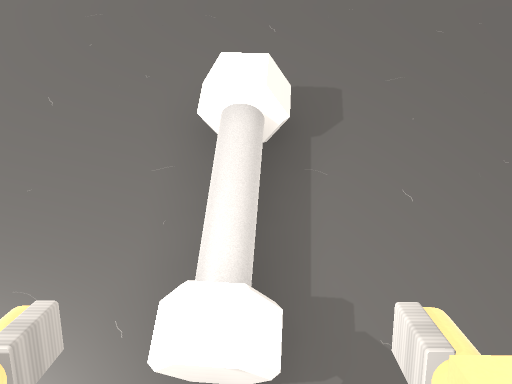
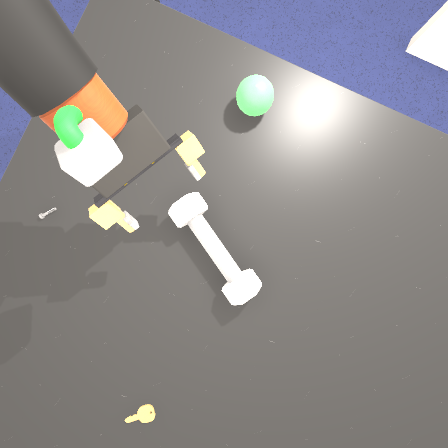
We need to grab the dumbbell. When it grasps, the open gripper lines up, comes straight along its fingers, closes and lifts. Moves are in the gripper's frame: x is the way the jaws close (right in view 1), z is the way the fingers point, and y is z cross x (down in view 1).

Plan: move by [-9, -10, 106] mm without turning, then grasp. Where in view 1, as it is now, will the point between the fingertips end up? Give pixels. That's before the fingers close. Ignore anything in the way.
[227, 194]

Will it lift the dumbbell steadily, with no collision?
Yes.

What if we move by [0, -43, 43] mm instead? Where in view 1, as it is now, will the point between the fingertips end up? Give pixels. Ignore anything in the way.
[235, 137]

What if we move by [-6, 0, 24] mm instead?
[213, 284]
